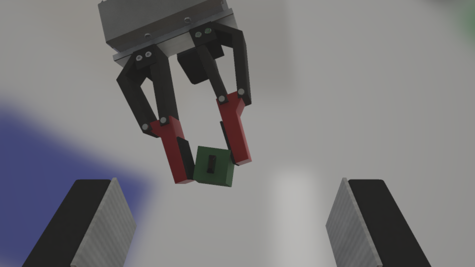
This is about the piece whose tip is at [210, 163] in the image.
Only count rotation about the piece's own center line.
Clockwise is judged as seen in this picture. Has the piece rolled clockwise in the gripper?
Yes
